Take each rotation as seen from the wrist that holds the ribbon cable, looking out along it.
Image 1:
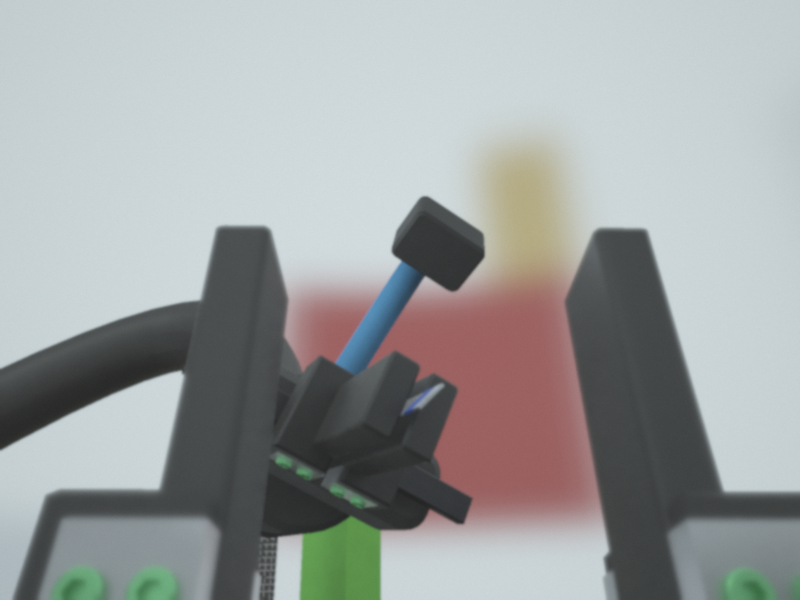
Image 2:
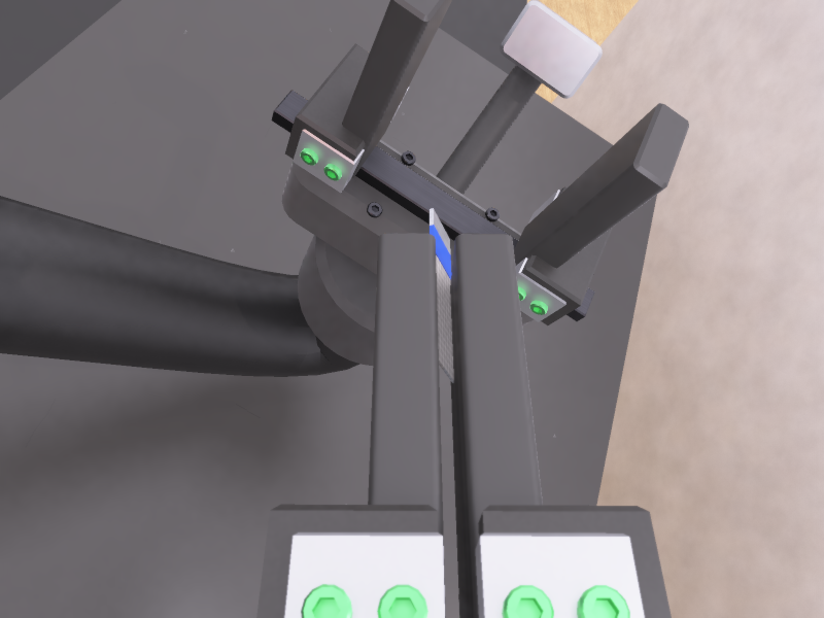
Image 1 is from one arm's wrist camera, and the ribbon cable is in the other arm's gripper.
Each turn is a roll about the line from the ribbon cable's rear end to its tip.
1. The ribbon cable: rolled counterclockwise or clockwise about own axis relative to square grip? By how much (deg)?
Counterclockwise, 22°
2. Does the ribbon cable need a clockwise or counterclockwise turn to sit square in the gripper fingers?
Clockwise
